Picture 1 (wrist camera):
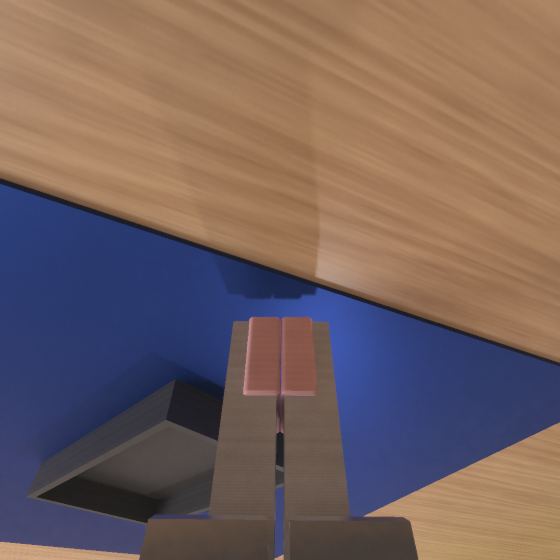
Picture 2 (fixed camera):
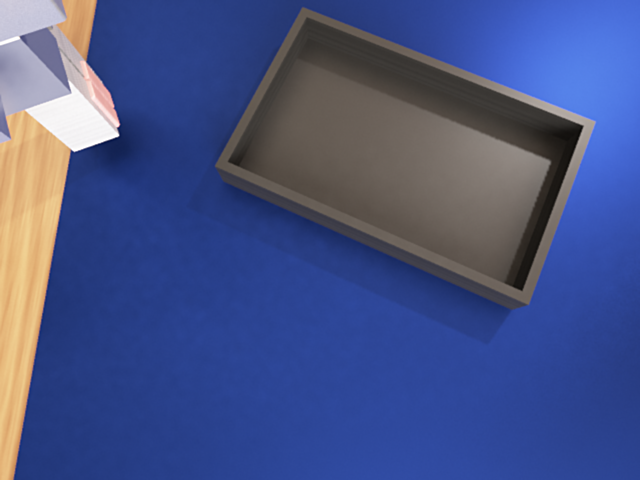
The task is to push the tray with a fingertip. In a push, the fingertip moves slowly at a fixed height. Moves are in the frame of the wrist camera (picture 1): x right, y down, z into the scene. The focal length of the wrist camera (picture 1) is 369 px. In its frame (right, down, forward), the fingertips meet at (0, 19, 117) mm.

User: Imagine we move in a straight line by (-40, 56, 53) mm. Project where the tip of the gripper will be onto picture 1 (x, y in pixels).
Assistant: (193, 442)

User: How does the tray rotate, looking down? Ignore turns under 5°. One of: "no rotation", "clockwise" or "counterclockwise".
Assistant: no rotation
